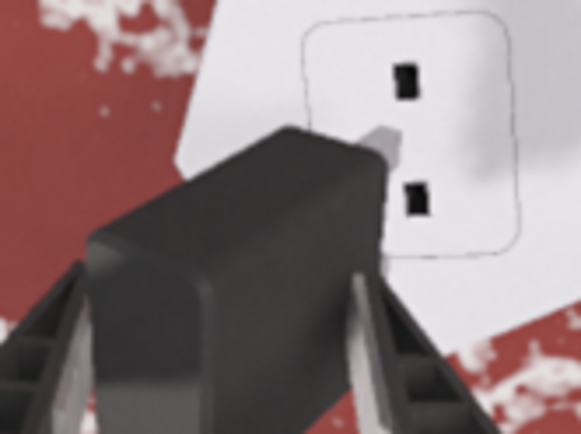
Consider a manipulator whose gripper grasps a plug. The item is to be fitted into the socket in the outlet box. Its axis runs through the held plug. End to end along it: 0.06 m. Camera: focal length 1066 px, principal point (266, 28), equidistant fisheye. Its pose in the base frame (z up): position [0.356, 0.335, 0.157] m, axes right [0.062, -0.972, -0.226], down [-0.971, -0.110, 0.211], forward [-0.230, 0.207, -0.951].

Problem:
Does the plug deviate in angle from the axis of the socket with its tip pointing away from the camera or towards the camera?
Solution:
towards

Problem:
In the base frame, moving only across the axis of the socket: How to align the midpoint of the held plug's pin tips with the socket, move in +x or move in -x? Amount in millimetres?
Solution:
4.6 mm +x

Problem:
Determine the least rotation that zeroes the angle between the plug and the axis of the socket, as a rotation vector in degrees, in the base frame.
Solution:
[21, 5, 0]

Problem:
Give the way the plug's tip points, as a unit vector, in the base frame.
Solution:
[0.08, -0.36, -0.93]

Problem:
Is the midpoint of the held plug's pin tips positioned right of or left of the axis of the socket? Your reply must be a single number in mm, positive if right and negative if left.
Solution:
-0.8

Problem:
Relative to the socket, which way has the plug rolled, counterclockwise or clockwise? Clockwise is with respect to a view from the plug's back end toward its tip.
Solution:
clockwise

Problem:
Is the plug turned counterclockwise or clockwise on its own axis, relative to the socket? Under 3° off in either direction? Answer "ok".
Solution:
clockwise

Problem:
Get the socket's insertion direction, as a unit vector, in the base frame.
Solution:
[0.00, 0.00, -1.00]

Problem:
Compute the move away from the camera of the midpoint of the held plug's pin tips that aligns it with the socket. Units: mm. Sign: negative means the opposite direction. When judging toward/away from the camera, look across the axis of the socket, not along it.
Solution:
-4.8

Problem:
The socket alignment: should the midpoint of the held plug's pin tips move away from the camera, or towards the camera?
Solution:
towards

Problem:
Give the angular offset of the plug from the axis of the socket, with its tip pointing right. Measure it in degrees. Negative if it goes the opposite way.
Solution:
+19

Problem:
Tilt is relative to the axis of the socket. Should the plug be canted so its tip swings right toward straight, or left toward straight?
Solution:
Left
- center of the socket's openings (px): (412, 141)
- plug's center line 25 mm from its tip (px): (302, 272)
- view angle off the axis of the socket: 19°
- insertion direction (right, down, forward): [0.23, -0.21, 0.95]
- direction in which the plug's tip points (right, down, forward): [0.56, -0.24, 0.79]
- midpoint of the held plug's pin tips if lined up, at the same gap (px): (399, 182)
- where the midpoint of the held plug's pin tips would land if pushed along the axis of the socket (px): (399, 164)
